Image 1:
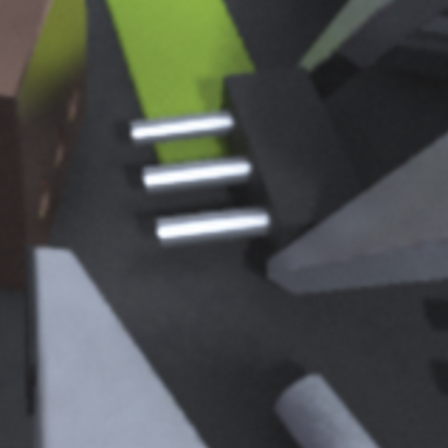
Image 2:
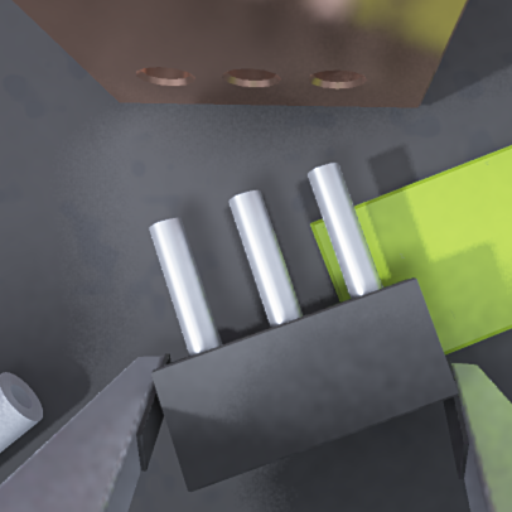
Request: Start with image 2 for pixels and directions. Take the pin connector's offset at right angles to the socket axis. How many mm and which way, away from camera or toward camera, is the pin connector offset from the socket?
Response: 5.2 mm away from the camera.

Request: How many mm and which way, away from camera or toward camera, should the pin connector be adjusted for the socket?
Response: 5.2 mm toward the camera.

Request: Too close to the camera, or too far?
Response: Too far.

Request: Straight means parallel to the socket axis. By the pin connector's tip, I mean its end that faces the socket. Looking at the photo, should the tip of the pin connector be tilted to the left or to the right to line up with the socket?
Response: To the right.

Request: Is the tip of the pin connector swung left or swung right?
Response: It's swung left.
